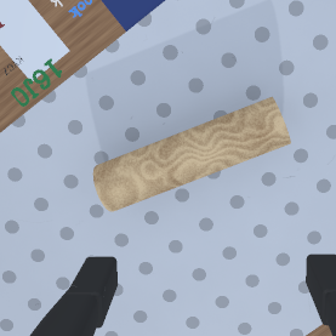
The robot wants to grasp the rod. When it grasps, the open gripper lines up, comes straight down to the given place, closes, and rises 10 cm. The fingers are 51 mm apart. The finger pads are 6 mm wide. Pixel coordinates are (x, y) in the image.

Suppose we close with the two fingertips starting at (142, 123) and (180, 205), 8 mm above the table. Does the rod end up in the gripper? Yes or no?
Yes
